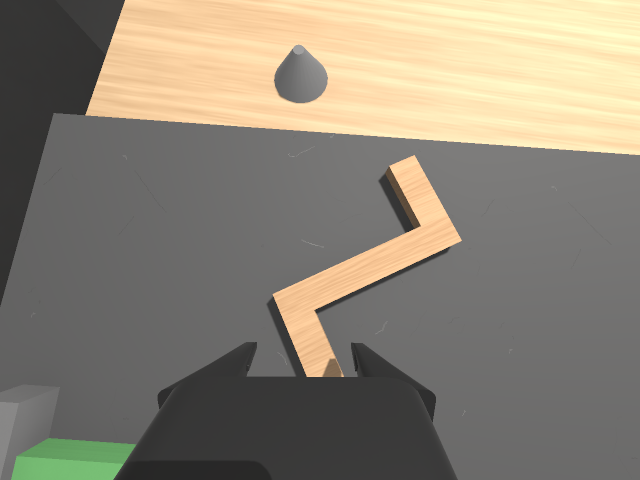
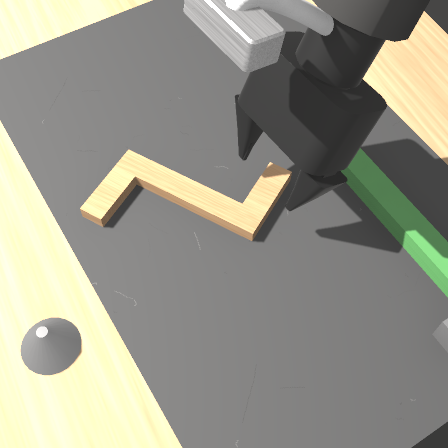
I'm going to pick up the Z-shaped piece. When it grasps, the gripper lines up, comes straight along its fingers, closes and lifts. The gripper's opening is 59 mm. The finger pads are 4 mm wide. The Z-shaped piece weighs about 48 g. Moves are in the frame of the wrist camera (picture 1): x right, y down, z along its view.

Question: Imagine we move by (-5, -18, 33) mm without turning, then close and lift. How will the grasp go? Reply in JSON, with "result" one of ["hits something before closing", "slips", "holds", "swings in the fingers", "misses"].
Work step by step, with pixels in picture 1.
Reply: Open fingertips: (260, 302) and (339, 303)
Their height above the table: 9 mm
Way in: clear.
The fingers overlap it by 6 mm from their tips.
Width at the pads: 36 mm
Once gripped, the pads press on it about 25° from head-on.
Weight: about 48 g
Center of mass: (367, 267)
The pads can hold that.
Answer: {"result": "holds"}

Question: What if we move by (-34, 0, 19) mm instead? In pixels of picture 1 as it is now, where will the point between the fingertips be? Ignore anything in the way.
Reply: (257, 333)

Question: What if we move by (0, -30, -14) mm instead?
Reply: (302, 301)

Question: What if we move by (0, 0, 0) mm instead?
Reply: (304, 344)

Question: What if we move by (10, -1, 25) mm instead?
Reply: (319, 330)

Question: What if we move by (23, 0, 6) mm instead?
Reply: (340, 340)

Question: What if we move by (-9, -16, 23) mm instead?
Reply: (293, 310)
